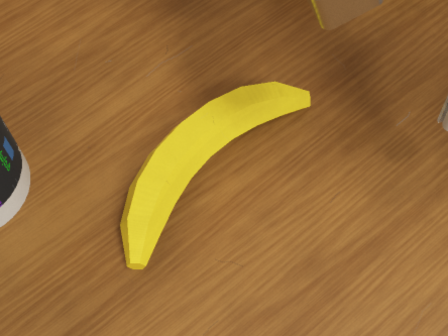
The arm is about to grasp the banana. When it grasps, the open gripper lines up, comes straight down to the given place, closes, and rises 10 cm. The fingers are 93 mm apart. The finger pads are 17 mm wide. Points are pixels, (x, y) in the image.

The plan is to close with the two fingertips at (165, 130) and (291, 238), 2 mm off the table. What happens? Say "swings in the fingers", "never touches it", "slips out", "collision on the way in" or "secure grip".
secure grip
